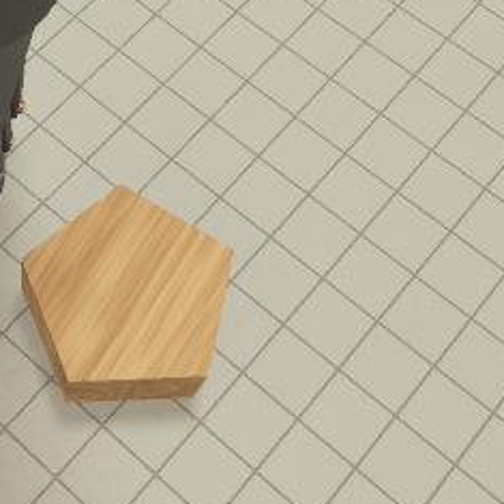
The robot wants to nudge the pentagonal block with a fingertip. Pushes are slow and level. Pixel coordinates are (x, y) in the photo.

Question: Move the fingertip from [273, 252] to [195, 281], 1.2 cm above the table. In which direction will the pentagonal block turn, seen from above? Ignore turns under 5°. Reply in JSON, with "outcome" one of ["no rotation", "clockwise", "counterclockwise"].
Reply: {"outcome": "no rotation"}
